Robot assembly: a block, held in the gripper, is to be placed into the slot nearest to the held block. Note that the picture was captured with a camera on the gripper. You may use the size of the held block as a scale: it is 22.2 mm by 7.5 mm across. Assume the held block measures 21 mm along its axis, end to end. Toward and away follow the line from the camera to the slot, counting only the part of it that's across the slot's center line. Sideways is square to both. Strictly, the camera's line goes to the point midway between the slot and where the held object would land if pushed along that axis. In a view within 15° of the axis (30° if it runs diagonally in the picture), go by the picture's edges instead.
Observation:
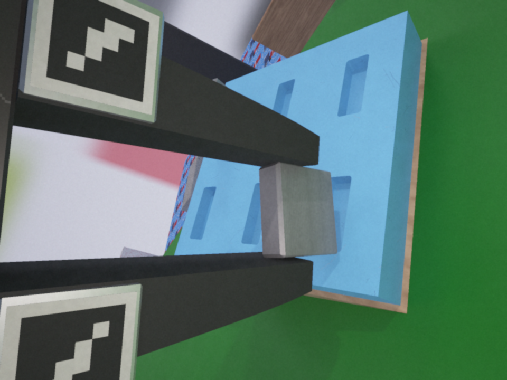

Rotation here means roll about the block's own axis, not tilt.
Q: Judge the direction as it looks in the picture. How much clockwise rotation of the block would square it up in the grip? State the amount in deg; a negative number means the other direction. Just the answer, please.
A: 9
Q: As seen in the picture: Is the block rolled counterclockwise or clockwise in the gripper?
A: Counterclockwise
